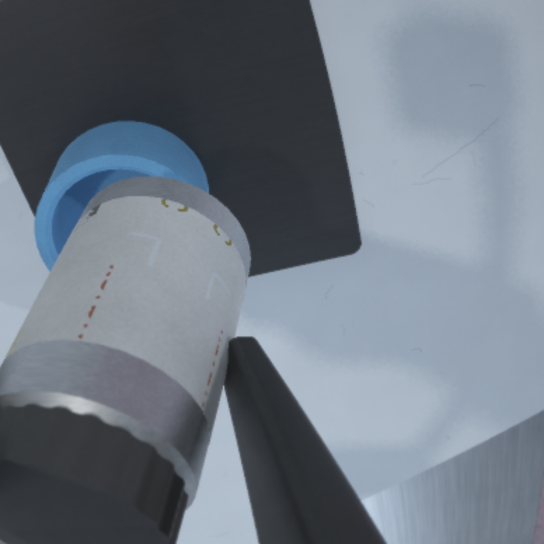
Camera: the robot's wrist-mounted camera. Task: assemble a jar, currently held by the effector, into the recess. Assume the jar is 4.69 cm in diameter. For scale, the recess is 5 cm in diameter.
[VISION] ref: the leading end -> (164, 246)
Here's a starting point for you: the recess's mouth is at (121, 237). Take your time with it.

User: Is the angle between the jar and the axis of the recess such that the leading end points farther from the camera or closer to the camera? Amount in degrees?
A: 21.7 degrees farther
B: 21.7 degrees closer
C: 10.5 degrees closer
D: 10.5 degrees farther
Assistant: C

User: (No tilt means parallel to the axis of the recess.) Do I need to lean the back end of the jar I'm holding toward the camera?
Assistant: Yes.

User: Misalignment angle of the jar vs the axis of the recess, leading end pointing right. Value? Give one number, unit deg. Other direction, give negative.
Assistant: 9.7

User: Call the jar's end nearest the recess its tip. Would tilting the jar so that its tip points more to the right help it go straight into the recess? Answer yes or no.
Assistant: no

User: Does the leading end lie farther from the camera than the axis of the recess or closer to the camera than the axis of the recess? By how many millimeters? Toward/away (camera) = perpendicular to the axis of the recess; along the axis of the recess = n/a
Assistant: 25.4 mm closer

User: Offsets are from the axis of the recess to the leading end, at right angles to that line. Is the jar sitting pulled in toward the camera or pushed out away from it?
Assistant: Pulled in toward the camera, 25.4 mm.
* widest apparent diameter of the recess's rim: 143 px
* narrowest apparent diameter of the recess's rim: 123 px
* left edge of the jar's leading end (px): (88, 226)
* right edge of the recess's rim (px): (192, 247)
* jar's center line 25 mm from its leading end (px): (140, 309)
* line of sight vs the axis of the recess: 30.0 degrees
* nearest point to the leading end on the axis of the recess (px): (106, 314)
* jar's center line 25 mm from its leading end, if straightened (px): (160, 299)
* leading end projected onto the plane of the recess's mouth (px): (170, 176)
